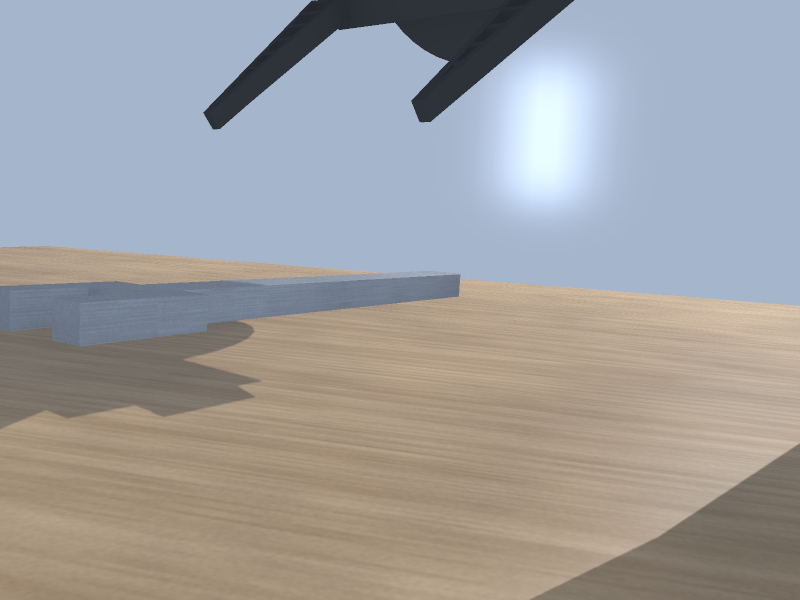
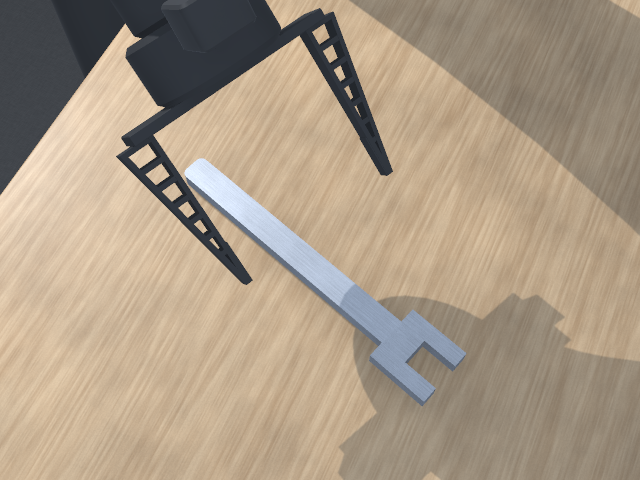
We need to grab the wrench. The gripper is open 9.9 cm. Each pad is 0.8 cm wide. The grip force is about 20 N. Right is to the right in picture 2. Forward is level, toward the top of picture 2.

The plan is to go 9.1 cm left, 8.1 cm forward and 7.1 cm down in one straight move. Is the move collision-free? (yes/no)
no
